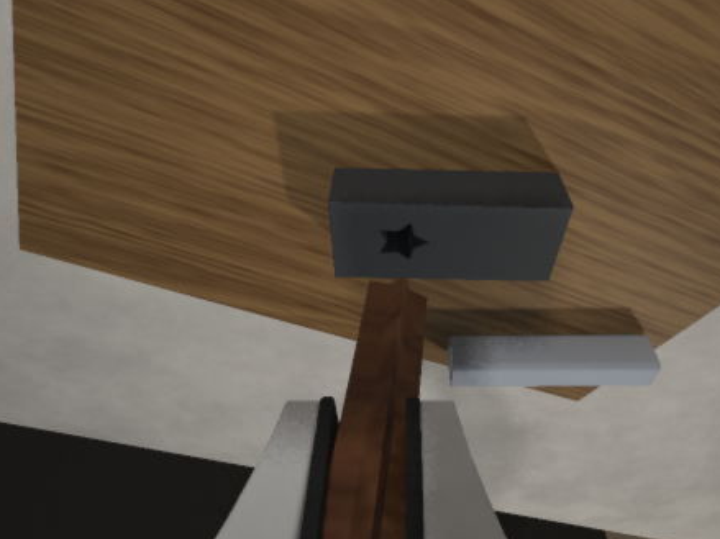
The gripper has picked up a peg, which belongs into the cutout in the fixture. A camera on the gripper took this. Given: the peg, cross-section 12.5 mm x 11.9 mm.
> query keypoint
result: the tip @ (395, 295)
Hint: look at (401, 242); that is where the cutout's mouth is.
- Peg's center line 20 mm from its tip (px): (381, 388)
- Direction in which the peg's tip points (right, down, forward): [0.10, -0.60, 0.79]
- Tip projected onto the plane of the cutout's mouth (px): (397, 182)
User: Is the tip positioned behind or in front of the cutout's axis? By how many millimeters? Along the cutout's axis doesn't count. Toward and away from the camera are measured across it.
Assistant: 23 mm in front
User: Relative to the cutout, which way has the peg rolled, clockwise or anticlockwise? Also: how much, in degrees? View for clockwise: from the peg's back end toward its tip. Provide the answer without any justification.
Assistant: 2° anticlockwise
